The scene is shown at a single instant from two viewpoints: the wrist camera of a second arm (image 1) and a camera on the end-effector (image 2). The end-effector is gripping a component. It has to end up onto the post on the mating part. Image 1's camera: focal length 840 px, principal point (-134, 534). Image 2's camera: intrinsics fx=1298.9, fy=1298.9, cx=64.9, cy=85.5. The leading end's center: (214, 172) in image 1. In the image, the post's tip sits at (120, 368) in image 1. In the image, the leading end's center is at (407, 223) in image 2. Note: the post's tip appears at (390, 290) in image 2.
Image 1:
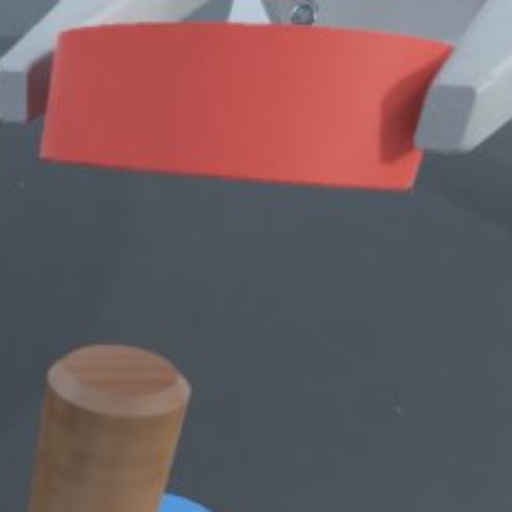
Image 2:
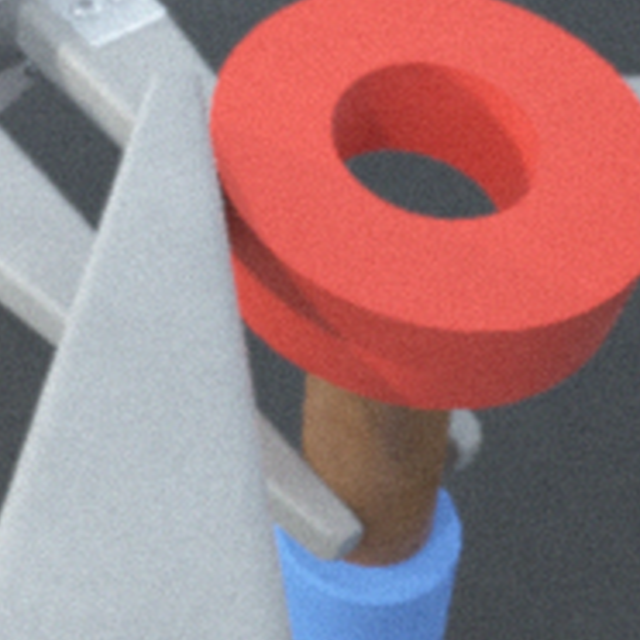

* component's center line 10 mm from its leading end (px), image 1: (234, 83)
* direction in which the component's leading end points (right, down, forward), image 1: [-0.07, 0.90, 0.44]
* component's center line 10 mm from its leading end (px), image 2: (426, 163)
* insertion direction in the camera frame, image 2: [0.06, 0.81, 0.58]
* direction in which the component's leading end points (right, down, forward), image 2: [0.00, 0.68, 0.73]
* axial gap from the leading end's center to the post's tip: 23 mm
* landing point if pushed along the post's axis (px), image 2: (389, 371)
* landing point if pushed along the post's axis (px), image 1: (173, 339)
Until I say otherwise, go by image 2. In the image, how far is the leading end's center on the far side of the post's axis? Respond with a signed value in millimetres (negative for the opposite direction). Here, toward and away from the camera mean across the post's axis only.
-13
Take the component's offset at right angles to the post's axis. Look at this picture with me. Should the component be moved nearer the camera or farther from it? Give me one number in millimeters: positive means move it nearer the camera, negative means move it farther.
-13 mm
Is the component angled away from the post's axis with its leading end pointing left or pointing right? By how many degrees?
left, 6.6°
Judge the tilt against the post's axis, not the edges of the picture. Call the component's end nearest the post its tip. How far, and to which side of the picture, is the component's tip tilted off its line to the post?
6.6° to the left
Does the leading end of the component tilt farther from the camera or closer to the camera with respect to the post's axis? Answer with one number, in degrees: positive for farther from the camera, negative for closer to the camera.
10.3
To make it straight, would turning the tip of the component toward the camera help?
Yes
